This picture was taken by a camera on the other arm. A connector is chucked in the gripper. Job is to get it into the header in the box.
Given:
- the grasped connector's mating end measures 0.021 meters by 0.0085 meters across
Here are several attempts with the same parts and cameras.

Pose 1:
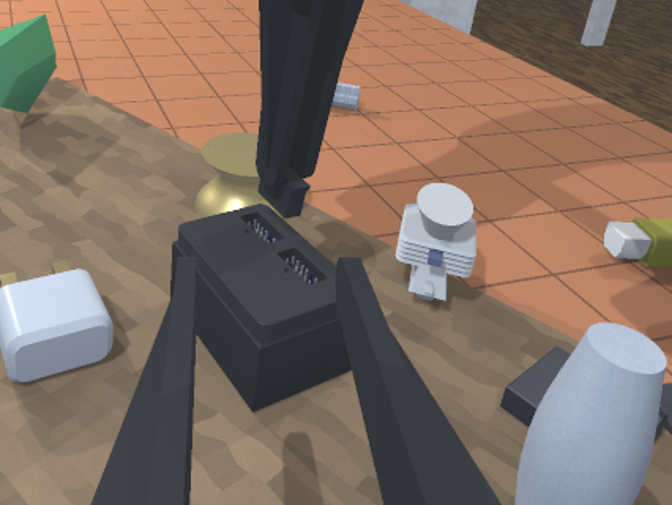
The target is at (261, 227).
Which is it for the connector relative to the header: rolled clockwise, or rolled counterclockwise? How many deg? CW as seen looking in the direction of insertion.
0.0°

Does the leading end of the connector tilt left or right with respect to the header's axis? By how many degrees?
5.3° left

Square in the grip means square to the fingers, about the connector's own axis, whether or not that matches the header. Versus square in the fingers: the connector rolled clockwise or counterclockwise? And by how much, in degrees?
0.1° clockwise

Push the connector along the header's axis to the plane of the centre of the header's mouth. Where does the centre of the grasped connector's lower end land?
(275, 227)

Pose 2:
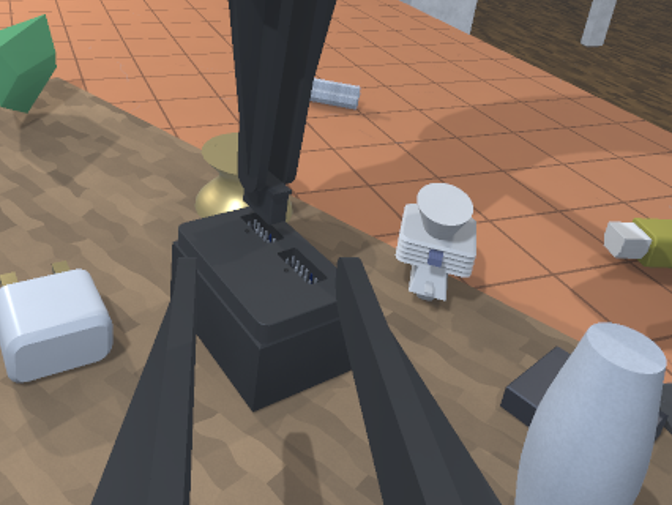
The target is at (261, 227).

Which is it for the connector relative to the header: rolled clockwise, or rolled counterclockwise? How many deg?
0.0°

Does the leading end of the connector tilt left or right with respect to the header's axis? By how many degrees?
0.0°

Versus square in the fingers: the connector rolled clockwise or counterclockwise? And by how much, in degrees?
0.0°

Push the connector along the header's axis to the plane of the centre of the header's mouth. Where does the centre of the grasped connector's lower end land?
(261, 227)

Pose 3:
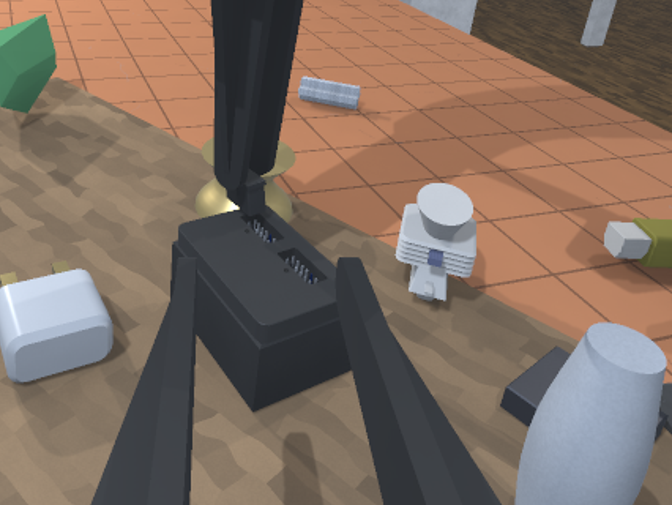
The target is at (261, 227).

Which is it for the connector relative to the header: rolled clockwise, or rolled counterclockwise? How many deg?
1.5° clockwise

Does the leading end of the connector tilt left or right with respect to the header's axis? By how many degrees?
9.3° right

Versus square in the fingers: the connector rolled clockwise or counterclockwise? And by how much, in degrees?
19.8° clockwise

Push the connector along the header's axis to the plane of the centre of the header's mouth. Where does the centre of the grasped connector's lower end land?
(245, 210)

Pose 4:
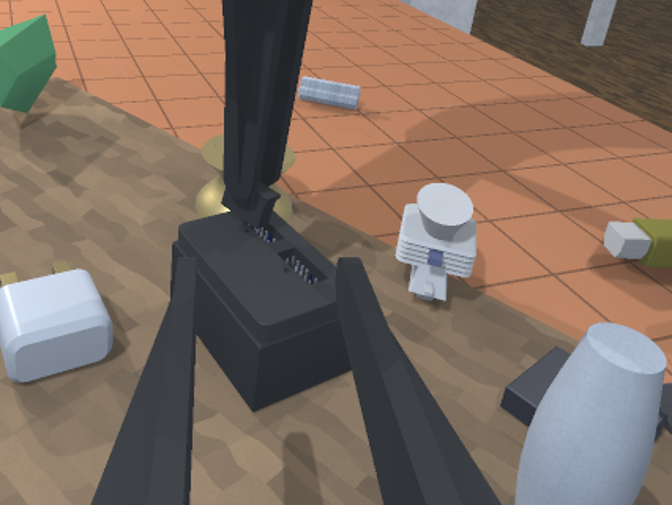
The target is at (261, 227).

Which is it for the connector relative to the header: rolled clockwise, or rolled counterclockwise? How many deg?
18.2° counterclockwise

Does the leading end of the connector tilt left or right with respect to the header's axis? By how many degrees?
10.3° left

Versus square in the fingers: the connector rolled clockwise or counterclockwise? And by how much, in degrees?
0.5° clockwise

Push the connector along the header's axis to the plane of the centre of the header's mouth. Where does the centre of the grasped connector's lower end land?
(243, 223)

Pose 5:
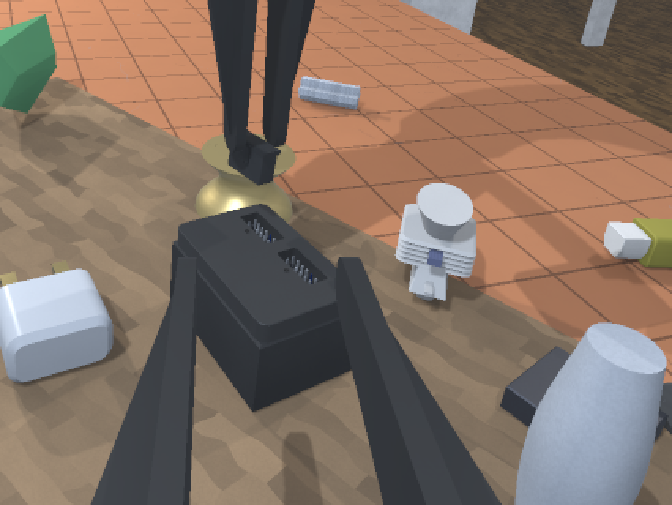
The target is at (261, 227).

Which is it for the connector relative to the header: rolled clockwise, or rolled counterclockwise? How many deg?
7.3° counterclockwise

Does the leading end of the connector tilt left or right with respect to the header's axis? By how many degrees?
3.4° left

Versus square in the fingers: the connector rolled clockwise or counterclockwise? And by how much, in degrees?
18.2° counterclockwise

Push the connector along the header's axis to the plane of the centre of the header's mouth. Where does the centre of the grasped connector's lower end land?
(245, 213)

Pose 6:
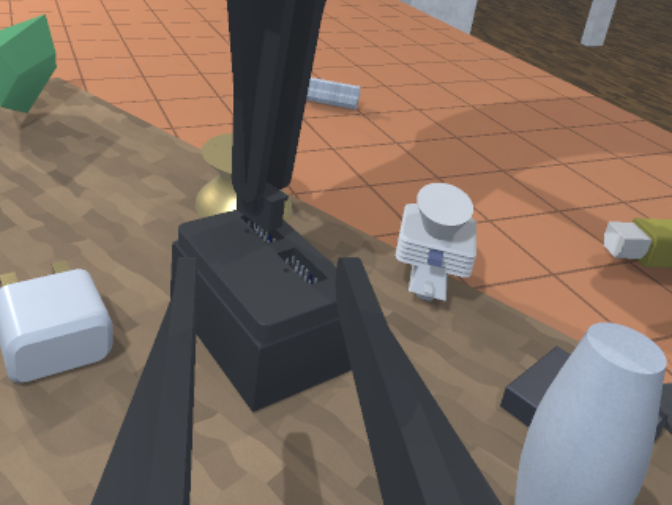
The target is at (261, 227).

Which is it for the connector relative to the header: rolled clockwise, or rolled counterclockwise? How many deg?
7.3° counterclockwise

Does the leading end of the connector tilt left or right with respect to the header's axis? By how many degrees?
0.0°

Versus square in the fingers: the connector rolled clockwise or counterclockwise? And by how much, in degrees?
3.4° clockwise

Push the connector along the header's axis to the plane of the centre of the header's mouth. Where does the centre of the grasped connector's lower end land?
(257, 229)

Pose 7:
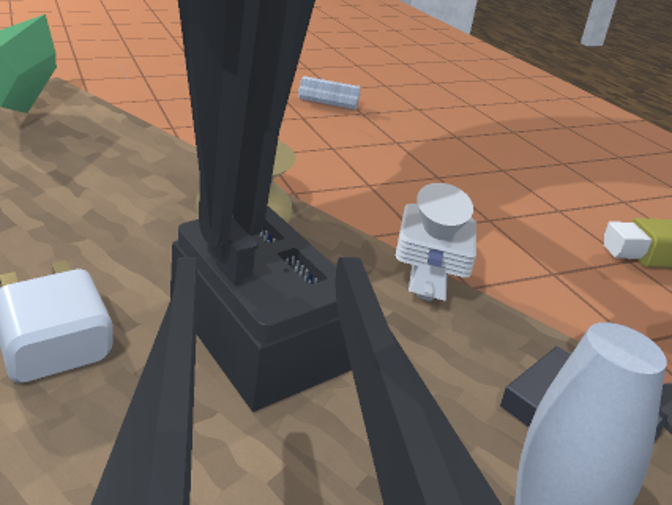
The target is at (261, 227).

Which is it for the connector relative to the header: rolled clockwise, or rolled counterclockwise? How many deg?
0.1° counterclockwise

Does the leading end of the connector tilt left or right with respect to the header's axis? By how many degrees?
0.0°

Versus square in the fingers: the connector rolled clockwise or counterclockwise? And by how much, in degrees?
0.5° clockwise

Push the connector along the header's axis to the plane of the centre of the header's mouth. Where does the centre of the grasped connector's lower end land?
(228, 269)

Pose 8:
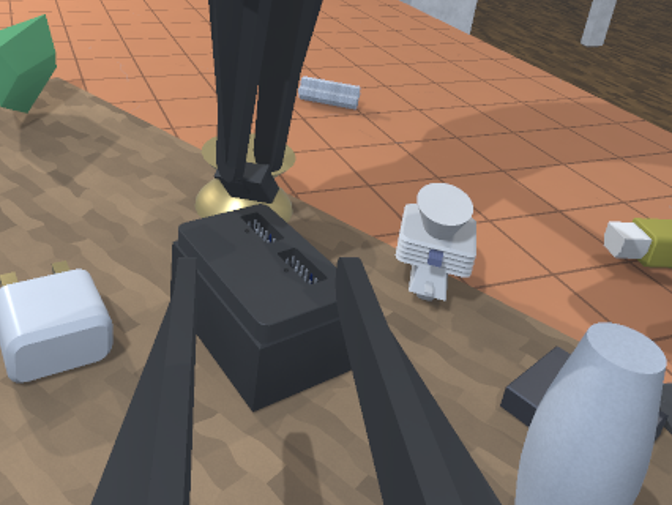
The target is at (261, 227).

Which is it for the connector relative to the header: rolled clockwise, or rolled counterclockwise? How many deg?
28.9° counterclockwise

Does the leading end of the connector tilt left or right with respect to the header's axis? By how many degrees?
24.7° right

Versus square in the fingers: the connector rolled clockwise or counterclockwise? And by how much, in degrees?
29.9° counterclockwise

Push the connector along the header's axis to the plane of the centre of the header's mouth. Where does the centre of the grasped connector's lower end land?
(251, 224)
